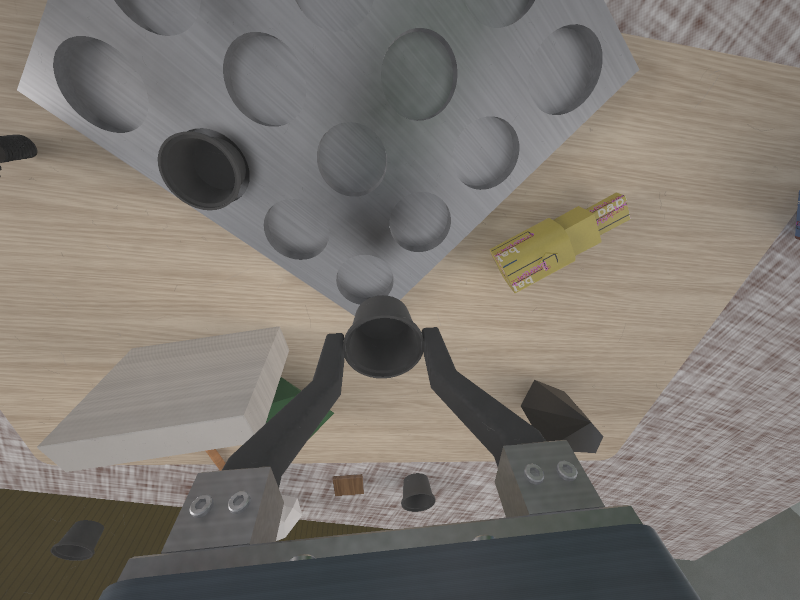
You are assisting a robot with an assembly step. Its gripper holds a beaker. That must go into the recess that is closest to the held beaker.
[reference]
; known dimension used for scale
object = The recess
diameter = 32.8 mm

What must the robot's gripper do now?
Move the beaker 8 mm to the left and 6 mm further from the camera. Then push it straight in.
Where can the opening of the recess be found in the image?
[365, 281]
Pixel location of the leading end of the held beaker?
[382, 318]
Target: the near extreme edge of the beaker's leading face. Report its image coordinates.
[382, 295]
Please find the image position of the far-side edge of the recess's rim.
[365, 305]
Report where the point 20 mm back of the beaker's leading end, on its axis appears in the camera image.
[383, 347]
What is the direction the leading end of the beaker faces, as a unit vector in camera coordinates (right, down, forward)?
[-0.09, -0.51, 0.85]
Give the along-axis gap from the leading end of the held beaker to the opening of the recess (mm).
46 mm
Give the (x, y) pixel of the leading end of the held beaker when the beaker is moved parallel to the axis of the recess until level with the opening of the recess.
[379, 272]
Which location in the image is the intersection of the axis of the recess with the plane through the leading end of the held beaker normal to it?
[363, 329]
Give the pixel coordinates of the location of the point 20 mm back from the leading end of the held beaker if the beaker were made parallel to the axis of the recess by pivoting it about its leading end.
[383, 347]
